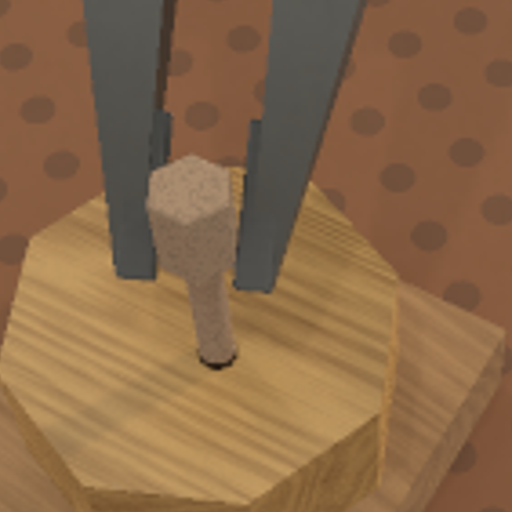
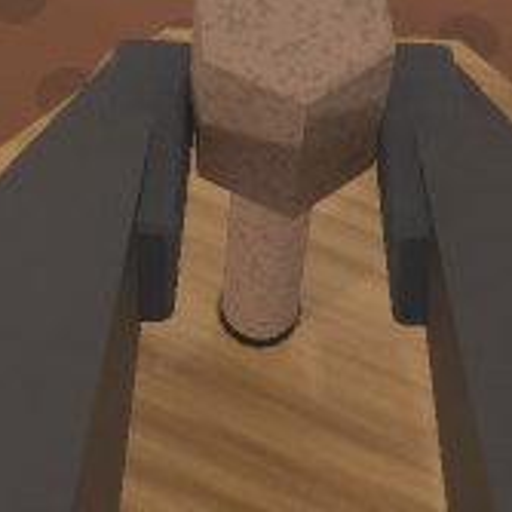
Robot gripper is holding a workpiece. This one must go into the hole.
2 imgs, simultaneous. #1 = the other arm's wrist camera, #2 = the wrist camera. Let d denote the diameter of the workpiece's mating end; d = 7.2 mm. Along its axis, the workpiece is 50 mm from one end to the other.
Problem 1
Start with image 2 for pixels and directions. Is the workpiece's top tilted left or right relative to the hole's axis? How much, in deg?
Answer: 2.1 deg right
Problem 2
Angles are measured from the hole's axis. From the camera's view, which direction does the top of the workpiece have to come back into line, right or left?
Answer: Left
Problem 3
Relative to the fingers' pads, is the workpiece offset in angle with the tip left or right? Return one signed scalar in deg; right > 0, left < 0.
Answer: -3.5
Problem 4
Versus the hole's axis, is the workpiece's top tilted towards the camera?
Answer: Yes
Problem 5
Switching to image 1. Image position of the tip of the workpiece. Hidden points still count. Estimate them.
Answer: [218, 351]
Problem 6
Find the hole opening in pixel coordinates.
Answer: [218, 352]
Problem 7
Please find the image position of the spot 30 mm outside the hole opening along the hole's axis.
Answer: [204, 273]
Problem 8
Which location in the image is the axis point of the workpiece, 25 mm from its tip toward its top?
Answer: [204, 274]
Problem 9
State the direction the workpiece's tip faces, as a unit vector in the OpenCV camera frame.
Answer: [0.04, 0.57, 0.82]
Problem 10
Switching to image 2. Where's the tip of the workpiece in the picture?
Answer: [259, 305]
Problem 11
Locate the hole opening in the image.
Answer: [259, 307]
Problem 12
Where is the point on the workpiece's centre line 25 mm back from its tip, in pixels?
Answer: [274, 171]
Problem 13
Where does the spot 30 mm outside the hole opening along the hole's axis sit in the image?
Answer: [265, 112]
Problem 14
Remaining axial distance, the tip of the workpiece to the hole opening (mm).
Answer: 0.4 mm
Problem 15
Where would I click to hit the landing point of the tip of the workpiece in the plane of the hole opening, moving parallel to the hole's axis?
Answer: [259, 307]
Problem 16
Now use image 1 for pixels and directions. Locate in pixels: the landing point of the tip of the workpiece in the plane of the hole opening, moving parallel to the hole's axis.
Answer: [218, 352]
